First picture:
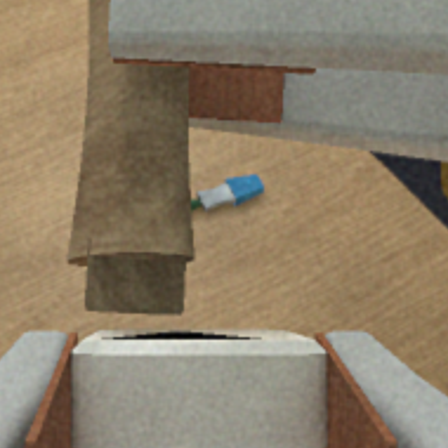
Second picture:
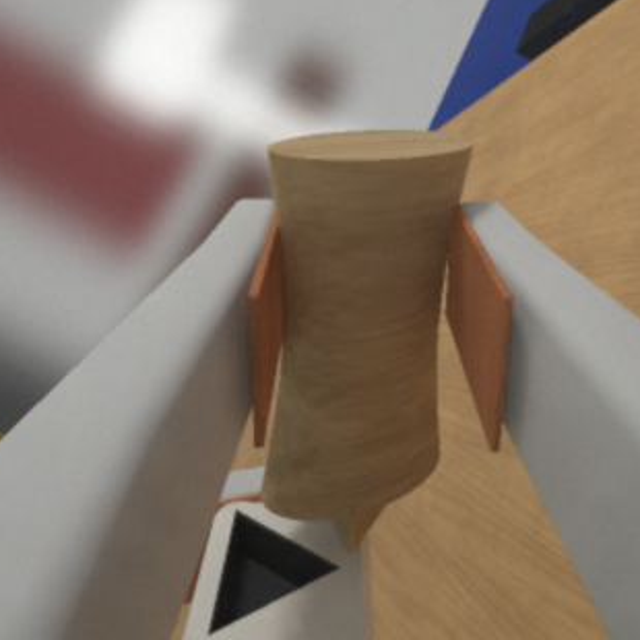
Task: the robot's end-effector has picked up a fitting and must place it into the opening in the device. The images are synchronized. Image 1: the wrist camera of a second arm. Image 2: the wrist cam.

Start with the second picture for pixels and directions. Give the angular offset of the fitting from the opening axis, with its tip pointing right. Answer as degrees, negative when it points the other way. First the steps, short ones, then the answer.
Tip at x=352, y=508
50 mm back along its center line: x=366, y=296
If it were straight, that would be at x=354, y=290
The difference has a component of 10.8 px right
At about 5.11 px/mm, that's 10.8 / 5.11 = 2.1 mm
Its tail end leans asin(2.1 / 50) = 2° that way, so its tip points left
Answer: -2

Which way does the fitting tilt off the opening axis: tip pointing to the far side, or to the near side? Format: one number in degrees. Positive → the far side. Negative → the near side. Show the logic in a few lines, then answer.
If it were straight, the fitting would be seen about 46° from end-on
It's seen about 44° from end-on
Its tail end leans 46 - 44 = 2° to the near side, so its tip points to the far side
Answer: 2

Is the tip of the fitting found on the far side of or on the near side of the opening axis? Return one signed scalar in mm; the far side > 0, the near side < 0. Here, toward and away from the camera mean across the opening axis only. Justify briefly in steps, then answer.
The second picture: tip at x=352, y=508, opening at x=262, y=566
The first picture: tip at x=123, y=312, opening at x=181, y=336
Let g be the gap along the axis, d the offset away from the second picture's camera, and s the offset to the right in the second picture
s ≈ 18.5 mm
In the second picture it looks 8.0 mm out along the axis: 0.67 g + 0.73 d - 0.07 s = 8.0
In the first picture it looks 4.5 mm out along the axis: 1.0 g - 0.01 d + 0.07 s = 4.5
Solving: g = 3.3 mm, d = 9.7 mm
Answer: 9.7

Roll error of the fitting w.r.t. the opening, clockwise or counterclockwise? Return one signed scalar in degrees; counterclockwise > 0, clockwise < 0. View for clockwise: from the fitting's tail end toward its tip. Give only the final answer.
27

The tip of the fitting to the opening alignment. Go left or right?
Left

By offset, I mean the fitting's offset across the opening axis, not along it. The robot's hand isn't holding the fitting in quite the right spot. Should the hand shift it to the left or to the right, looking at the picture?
It should shift it to the left.

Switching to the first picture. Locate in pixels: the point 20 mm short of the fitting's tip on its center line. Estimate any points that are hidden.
x=128, y=211

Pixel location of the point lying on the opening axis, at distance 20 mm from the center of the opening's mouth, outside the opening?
x=180, y=217

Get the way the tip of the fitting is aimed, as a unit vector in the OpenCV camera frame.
[-0.05, 0.99, -0.10]

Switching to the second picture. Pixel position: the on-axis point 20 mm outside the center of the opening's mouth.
x=260, y=478

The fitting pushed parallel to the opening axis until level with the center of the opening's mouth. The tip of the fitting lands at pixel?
x=352, y=521

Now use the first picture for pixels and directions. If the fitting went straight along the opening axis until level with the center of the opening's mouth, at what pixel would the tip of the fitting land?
x=123, y=330
